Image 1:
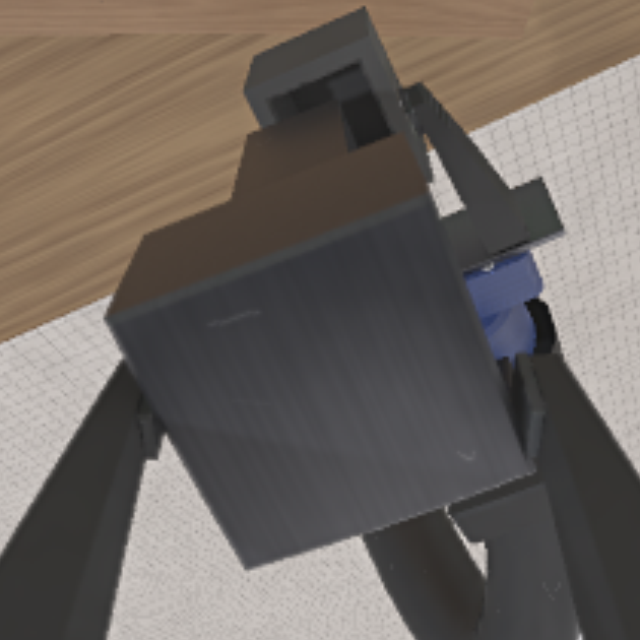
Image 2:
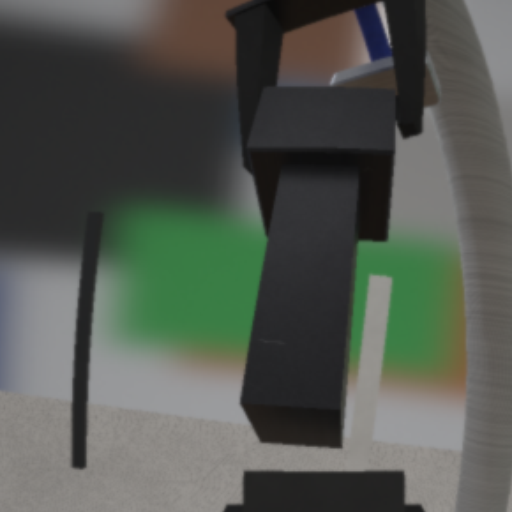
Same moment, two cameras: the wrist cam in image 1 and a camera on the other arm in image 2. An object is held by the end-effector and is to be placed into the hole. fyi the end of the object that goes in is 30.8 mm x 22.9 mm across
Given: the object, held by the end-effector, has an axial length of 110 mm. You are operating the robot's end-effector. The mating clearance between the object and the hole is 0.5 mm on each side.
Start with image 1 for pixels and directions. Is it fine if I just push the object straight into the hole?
Not yet. Tilt the object's rear end 8 deg away from the camera, pivoting on its tip. Roll it 3 deg counterclockwise, as seen from its rear end. Shift the object 5.6 mm right and 4.6 mm toward the camera. Then slide it straight in.

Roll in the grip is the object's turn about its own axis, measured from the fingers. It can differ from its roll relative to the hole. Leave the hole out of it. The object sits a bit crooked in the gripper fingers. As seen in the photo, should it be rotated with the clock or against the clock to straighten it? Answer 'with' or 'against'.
with

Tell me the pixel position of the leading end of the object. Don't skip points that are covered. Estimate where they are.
x=316, y=174

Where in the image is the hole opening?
x=340, y=137

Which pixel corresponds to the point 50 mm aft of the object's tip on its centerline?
x=320, y=246

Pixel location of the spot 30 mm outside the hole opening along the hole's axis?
x=341, y=186

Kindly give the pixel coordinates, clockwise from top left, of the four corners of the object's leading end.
x=247, y=134, x=337, y=98, x=384, y=213, x=297, y=248

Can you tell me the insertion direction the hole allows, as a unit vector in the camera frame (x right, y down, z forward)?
[-0.01, -0.38, 0.93]

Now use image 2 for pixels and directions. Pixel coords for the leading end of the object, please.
x=295, y=428

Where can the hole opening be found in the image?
x=323, y=481

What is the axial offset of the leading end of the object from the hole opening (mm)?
13.3 mm

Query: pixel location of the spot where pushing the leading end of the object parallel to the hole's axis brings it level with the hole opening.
x=295, y=480

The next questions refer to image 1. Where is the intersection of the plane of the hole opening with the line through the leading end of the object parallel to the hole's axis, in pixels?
x=317, y=153
